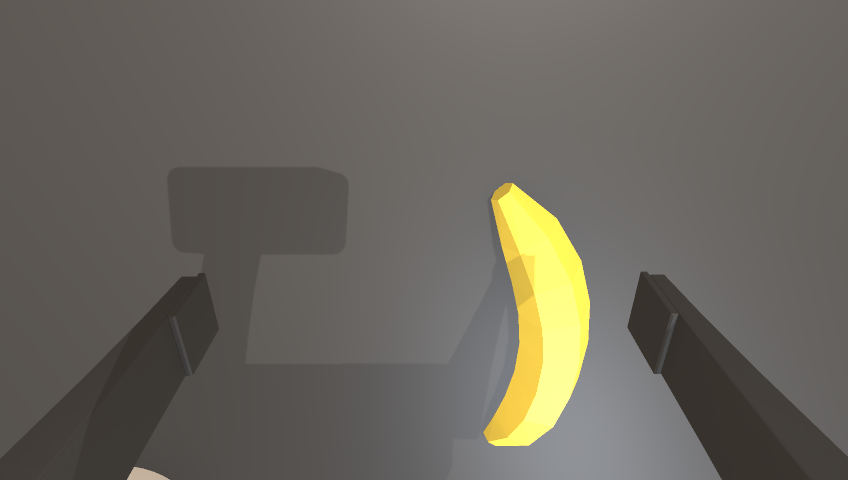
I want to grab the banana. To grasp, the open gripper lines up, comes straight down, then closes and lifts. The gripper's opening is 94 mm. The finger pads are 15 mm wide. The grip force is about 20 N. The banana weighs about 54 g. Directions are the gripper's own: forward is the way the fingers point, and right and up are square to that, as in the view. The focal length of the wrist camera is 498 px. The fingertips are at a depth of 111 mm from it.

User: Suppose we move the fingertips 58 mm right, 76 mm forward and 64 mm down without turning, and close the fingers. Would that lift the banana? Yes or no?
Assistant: Yes

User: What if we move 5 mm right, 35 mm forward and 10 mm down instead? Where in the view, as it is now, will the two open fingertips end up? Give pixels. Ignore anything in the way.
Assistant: (281, 260) and (599, 259)

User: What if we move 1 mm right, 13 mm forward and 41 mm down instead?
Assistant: (263, 392) and (591, 391)

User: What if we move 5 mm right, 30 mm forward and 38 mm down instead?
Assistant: (288, 345) and (589, 344)

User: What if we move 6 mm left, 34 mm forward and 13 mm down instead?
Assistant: (244, 268) and (562, 267)

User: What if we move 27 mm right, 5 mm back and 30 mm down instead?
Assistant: (340, 412) and (725, 410)

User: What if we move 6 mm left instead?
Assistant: (186, 301) and (606, 299)

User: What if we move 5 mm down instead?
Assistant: (217, 317) and (629, 316)
